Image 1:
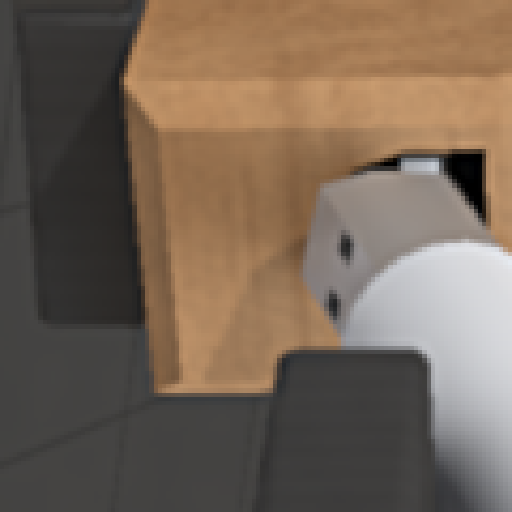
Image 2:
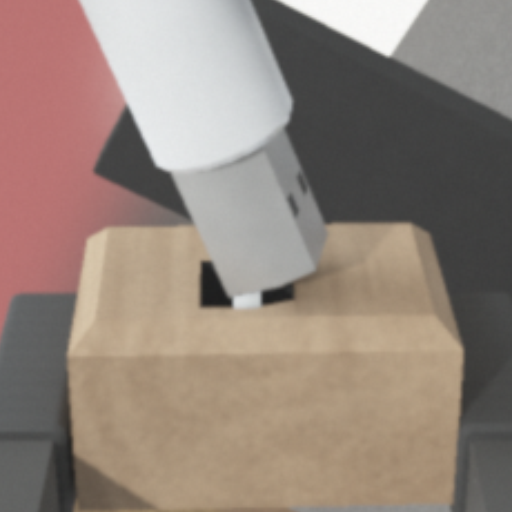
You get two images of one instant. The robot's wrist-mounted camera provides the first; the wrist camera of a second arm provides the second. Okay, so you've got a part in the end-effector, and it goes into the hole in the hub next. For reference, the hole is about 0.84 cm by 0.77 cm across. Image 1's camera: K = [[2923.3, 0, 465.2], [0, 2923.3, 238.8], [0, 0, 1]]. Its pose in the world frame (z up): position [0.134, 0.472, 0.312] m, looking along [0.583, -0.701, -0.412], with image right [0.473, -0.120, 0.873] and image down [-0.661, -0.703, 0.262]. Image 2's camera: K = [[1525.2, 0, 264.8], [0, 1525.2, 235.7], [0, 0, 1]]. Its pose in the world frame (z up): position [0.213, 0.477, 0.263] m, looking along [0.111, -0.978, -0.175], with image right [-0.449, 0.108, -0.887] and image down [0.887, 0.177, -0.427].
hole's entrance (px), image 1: [420, 215]
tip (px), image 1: [369, 232]
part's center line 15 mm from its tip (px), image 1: [458, 361]
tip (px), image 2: [282, 263]
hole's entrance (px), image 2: [246, 283]
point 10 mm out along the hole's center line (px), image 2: [245, 170]
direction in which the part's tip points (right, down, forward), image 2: [0.37, 0.83, 0.41]
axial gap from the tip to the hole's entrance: 2 mm
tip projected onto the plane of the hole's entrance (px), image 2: [282, 282]
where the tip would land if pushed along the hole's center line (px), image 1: [370, 217]

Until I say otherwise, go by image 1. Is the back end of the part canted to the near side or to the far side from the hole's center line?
near side

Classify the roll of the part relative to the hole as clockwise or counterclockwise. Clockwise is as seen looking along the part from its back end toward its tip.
clockwise

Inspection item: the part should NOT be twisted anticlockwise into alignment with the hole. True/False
False

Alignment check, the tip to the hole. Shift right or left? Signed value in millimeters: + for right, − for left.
3

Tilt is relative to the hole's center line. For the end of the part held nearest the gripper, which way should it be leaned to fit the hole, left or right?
left

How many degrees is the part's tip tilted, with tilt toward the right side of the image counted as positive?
-21°

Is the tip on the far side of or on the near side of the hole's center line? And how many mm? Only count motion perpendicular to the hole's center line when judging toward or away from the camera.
0 mm
